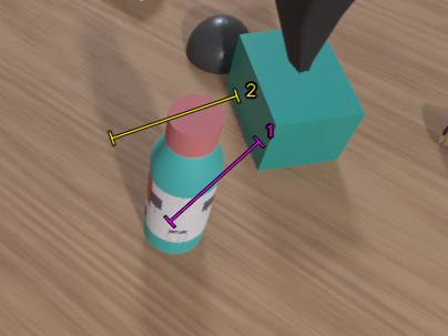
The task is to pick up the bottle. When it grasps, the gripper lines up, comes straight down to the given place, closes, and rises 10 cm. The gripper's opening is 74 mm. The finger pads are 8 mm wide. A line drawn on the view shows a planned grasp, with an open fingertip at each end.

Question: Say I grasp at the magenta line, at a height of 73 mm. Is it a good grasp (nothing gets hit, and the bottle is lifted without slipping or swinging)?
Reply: No.
